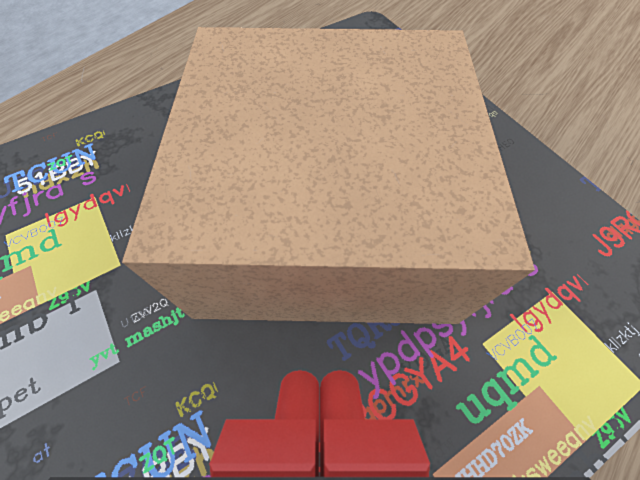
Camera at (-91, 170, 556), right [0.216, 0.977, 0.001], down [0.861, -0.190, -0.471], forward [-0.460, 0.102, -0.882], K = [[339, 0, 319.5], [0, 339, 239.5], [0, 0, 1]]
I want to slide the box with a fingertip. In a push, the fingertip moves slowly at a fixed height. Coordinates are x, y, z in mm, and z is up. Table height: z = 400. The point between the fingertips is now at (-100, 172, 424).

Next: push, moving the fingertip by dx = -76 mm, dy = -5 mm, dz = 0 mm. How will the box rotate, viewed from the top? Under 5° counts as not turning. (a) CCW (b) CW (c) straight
b

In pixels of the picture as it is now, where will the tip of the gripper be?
(272, 218)
